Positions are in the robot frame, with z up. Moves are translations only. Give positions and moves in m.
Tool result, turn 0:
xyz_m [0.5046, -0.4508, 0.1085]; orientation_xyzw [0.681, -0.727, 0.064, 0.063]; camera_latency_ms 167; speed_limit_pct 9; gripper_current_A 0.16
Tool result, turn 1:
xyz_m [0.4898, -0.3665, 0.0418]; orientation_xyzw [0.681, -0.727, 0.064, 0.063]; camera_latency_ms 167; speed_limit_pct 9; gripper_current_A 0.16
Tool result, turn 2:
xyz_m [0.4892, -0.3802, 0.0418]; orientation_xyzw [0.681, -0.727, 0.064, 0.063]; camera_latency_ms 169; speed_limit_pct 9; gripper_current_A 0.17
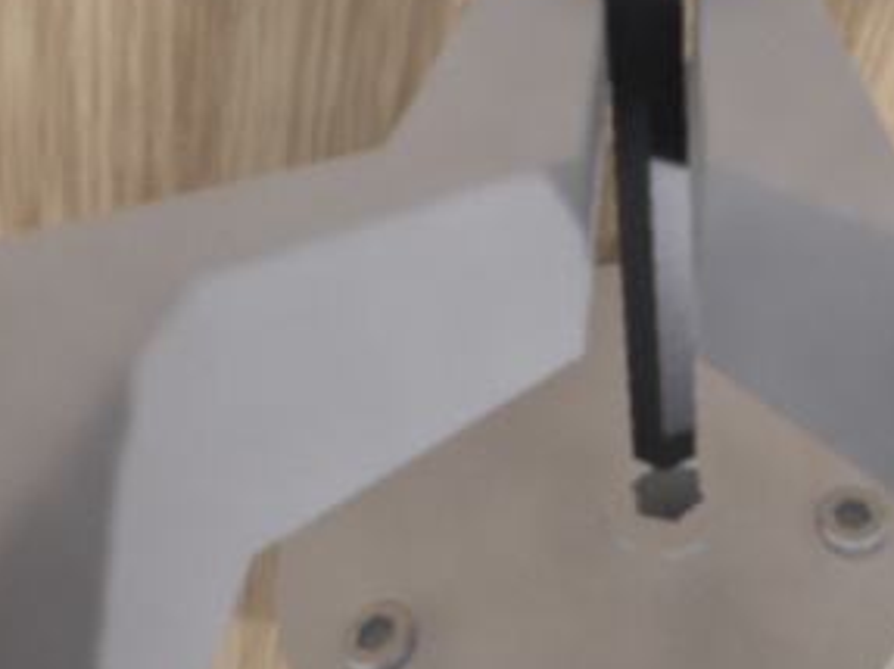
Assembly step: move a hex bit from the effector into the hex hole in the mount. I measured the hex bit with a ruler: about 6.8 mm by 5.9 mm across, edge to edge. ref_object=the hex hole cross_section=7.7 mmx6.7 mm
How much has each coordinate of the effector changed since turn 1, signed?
[-0.0006, -0.0137, 0.0000]
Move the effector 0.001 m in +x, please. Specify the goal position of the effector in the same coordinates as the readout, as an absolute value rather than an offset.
[0.4902, -0.3802, 0.0418]
